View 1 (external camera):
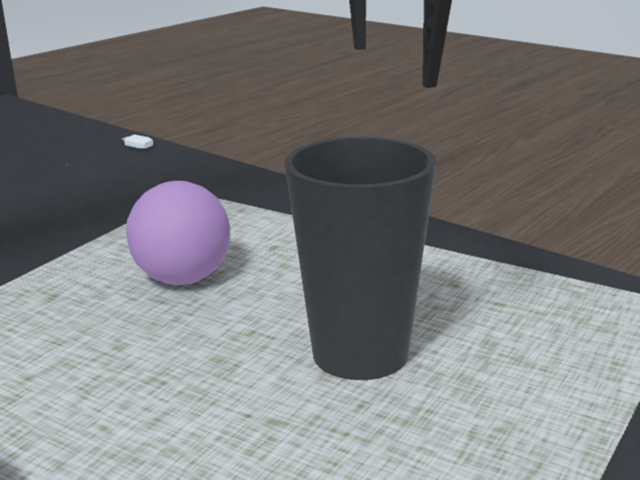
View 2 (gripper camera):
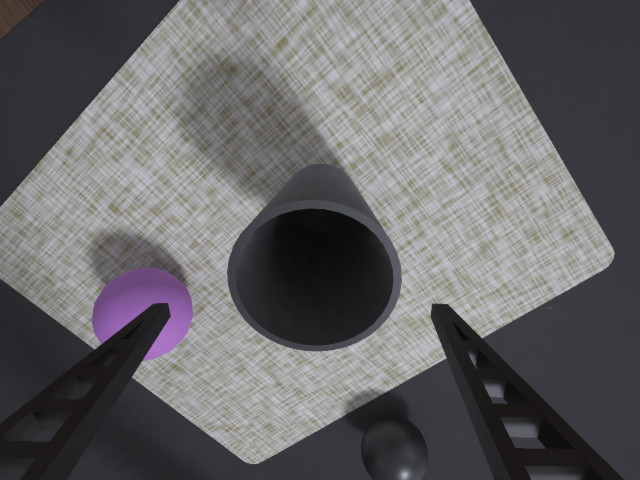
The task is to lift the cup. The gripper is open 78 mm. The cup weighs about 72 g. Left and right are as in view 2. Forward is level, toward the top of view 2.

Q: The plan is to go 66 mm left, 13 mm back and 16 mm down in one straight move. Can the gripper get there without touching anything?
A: Yes.
